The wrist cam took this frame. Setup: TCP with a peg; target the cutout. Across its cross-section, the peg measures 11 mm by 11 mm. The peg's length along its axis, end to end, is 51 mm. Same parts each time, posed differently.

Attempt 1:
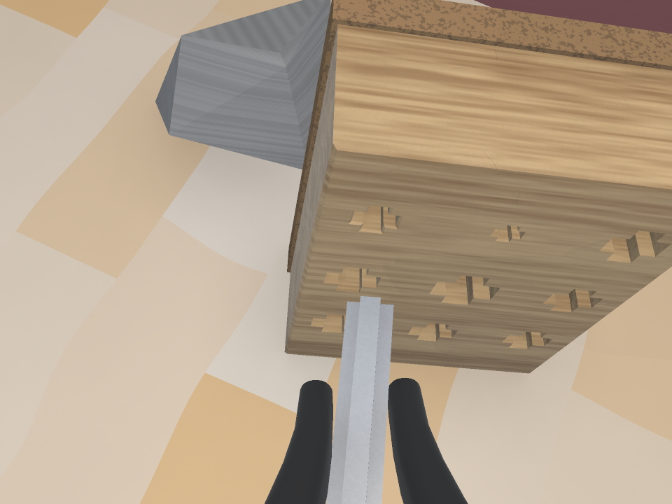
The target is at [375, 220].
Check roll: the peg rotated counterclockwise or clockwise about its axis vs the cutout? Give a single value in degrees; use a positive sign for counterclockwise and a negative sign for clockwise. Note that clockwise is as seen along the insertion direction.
11

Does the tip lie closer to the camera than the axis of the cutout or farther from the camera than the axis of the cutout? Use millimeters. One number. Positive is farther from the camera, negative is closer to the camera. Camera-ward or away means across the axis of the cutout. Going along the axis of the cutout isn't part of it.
4

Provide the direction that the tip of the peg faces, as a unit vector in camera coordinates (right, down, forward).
[0.10, -0.84, 0.53]

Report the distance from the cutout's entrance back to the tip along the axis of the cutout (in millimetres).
22 mm

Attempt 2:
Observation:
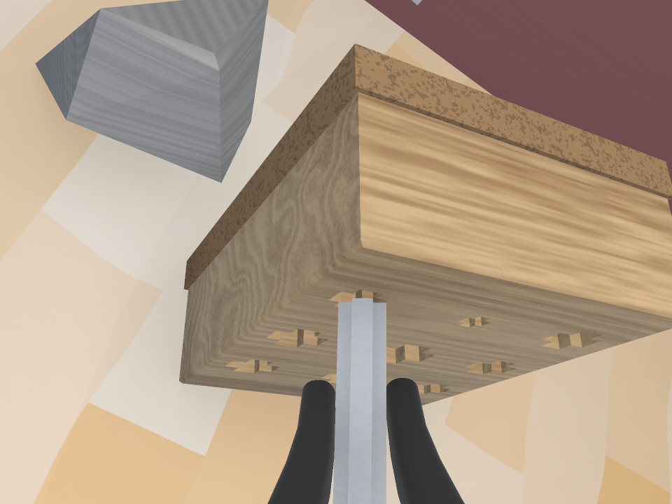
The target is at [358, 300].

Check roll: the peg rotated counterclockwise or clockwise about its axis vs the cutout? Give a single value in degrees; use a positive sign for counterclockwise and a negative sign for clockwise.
30

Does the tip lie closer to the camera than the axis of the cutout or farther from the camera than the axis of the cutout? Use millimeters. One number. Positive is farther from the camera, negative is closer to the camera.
-2

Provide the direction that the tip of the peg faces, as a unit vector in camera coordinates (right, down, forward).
[0.03, -0.93, 0.36]

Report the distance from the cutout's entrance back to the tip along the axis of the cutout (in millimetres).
2 mm

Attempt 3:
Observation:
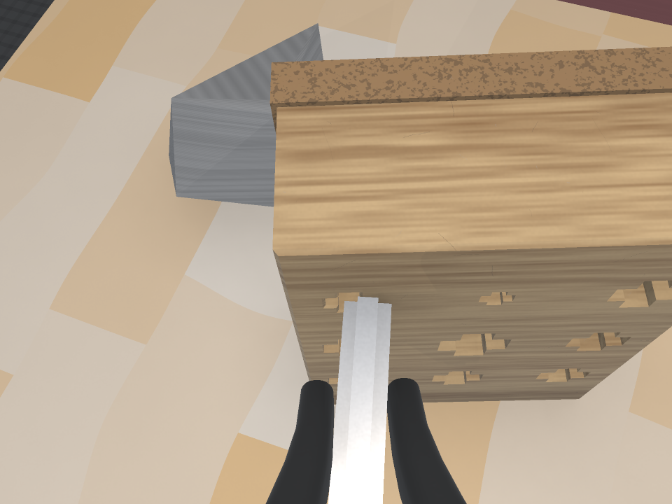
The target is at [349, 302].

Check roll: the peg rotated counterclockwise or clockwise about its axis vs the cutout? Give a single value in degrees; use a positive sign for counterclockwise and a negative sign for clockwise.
0

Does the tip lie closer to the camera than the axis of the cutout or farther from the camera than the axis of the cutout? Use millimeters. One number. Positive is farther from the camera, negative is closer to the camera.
1

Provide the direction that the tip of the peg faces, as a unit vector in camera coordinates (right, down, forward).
[0.08, -0.89, 0.44]

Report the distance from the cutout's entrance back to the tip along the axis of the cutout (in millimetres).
1 mm

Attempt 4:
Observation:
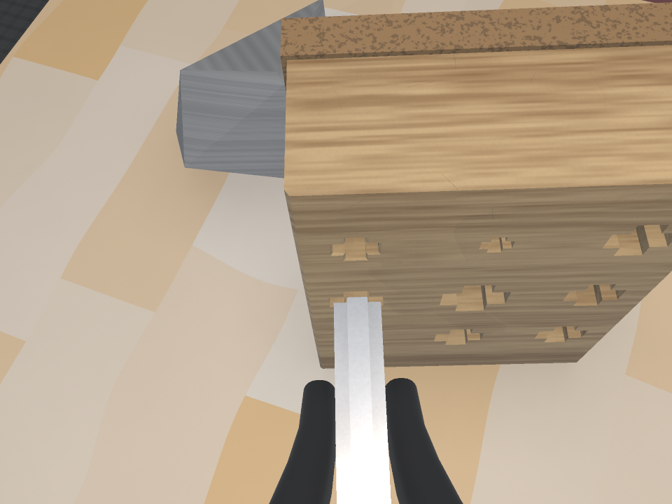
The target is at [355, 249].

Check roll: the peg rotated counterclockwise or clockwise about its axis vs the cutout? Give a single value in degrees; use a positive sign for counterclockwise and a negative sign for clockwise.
0

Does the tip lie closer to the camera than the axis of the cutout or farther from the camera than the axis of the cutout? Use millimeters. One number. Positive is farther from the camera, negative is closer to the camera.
0

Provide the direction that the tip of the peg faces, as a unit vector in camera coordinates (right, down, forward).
[-0.01, -0.90, 0.44]

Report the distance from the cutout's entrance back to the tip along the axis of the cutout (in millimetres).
15 mm

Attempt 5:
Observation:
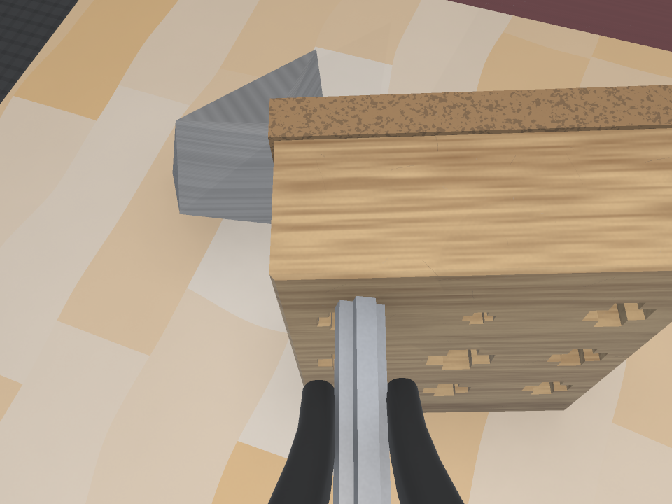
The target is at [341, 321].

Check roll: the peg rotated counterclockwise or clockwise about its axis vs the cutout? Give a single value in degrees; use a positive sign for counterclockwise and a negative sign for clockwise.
-16

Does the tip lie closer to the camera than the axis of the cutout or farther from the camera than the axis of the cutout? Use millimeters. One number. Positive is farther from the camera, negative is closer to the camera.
-11

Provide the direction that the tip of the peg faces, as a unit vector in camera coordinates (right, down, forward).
[0.01, -0.88, 0.48]

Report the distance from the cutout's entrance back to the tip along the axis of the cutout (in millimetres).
0 mm

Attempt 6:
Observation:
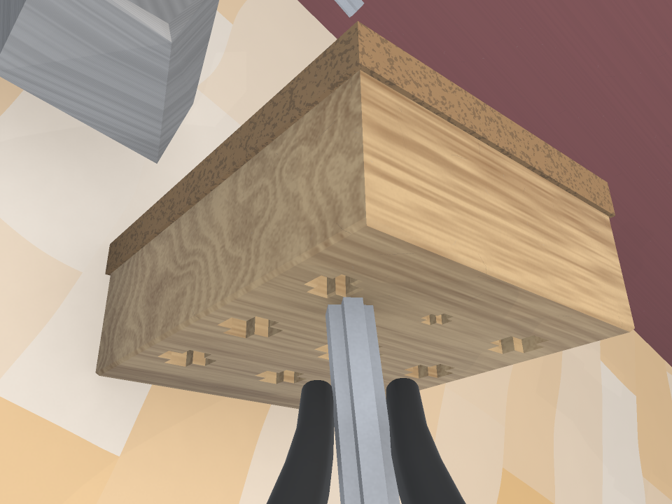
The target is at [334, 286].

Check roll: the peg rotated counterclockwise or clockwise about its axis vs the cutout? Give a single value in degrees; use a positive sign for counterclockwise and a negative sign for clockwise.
31

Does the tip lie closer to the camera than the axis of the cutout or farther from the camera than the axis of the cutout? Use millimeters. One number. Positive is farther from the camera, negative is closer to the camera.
11

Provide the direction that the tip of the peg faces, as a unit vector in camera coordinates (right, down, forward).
[-0.08, -0.79, 0.61]

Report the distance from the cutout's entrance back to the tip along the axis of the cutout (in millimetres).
1 mm

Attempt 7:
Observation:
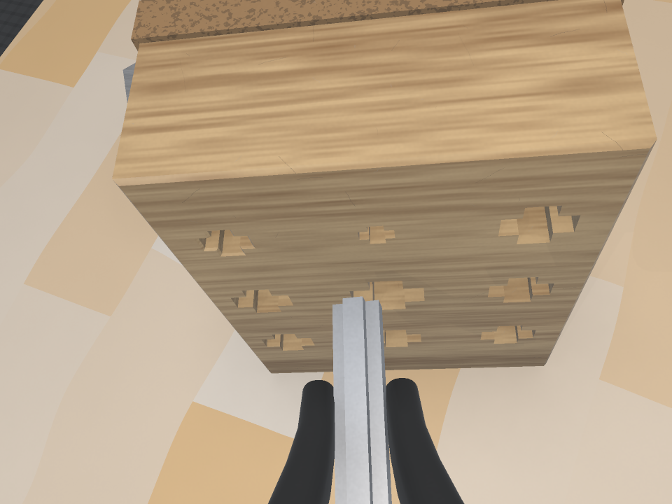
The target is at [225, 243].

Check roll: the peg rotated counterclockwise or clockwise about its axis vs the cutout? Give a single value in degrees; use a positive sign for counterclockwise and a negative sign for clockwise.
5

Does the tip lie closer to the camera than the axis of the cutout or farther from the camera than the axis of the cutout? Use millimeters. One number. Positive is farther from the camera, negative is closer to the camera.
8

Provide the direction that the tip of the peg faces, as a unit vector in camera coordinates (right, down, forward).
[-0.01, -0.90, 0.44]

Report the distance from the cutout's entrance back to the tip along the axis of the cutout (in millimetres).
10 mm

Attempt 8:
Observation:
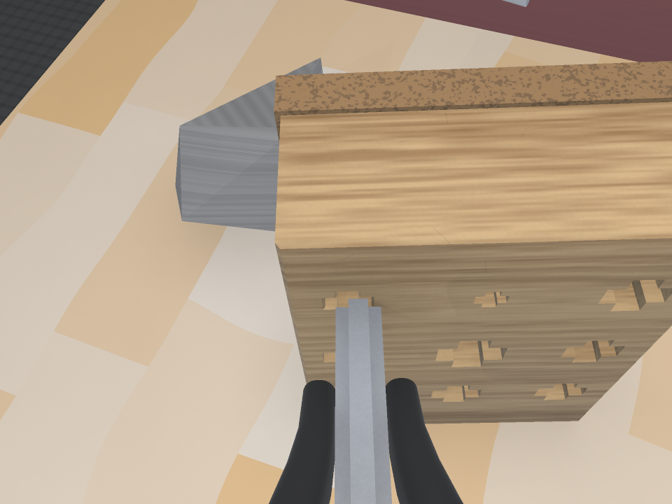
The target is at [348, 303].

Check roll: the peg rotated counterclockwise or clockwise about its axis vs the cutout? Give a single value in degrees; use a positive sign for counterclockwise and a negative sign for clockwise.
0

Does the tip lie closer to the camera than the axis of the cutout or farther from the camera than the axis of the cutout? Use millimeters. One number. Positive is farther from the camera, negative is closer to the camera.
3

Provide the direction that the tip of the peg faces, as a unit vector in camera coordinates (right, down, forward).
[0.01, -0.72, 0.69]

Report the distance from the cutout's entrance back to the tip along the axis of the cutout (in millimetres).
1 mm
